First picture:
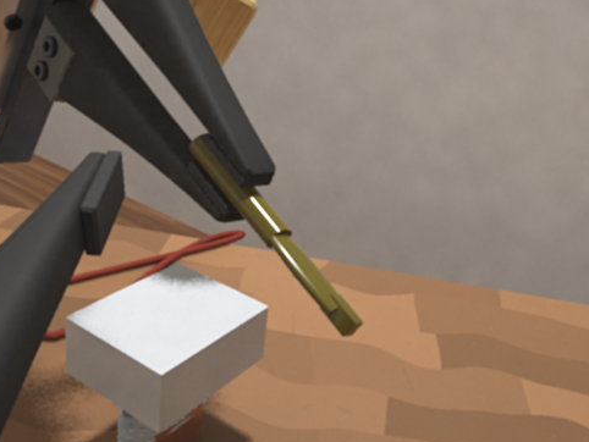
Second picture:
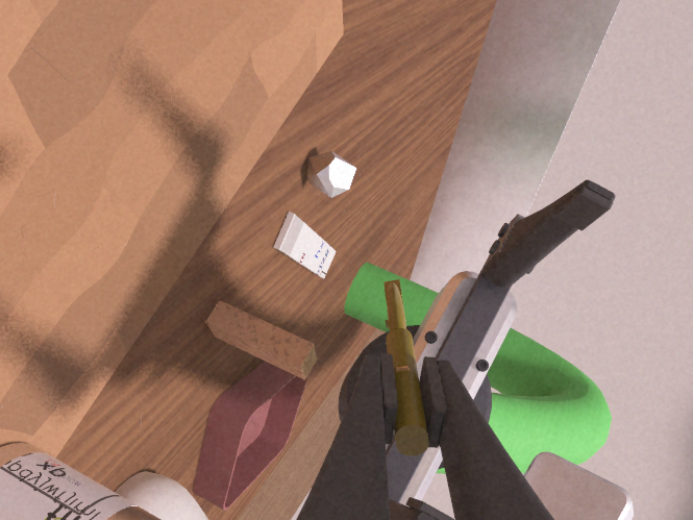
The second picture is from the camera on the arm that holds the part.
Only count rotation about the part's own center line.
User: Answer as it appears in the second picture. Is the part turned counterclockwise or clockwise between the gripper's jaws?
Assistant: counterclockwise
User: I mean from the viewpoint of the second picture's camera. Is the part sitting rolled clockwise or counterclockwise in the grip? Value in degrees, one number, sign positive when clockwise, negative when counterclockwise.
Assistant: -16
